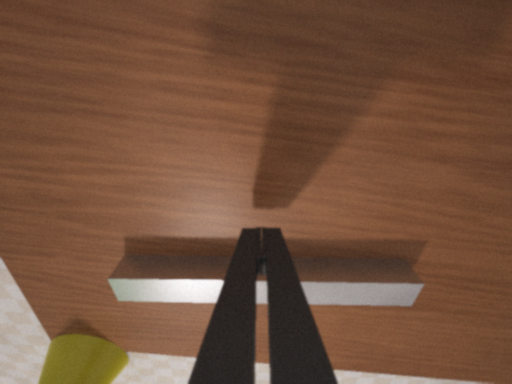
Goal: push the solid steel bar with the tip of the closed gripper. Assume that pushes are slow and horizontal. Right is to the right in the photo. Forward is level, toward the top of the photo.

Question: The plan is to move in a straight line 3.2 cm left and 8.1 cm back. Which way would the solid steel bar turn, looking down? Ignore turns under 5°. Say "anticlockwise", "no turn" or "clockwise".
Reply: anticlockwise

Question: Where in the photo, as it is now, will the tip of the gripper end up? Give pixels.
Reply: (212, 327)

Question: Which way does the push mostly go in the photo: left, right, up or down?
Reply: down
